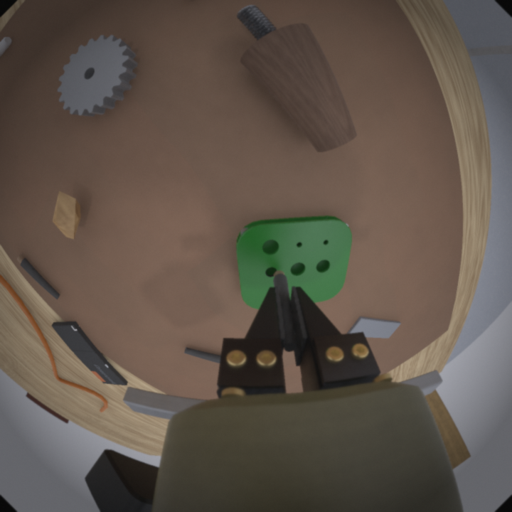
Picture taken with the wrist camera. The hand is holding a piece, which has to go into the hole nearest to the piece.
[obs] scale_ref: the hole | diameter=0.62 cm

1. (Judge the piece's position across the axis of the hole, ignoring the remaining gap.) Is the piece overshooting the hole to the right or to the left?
right
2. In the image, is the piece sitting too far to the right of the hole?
Yes
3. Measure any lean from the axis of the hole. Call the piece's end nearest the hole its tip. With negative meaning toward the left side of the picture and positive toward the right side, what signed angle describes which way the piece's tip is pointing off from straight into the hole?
+6°
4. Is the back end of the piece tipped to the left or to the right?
left
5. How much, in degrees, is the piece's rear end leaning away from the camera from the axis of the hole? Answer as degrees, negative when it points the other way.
-2
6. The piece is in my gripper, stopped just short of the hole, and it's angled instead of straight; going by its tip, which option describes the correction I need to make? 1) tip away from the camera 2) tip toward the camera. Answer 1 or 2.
2
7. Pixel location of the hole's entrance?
(271, 272)
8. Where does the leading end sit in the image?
(279, 274)
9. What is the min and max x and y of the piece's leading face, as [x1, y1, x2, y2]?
[274, 270, 284, 278]
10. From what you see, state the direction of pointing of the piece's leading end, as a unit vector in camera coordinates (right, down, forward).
[0.00, -0.48, 0.88]
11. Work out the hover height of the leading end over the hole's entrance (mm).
3.7 mm
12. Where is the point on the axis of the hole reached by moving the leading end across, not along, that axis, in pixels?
(272, 276)
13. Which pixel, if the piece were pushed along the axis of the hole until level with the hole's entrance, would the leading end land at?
(277, 270)
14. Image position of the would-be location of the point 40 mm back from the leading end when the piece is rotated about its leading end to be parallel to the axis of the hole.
(298, 331)
